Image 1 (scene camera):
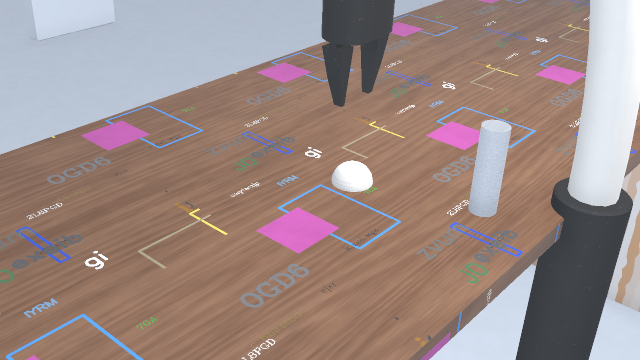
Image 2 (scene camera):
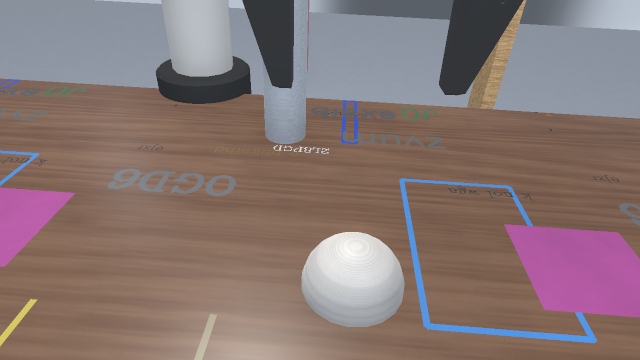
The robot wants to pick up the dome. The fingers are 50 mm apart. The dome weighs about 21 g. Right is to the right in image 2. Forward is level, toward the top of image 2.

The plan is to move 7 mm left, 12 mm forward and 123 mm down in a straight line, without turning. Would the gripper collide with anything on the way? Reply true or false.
true
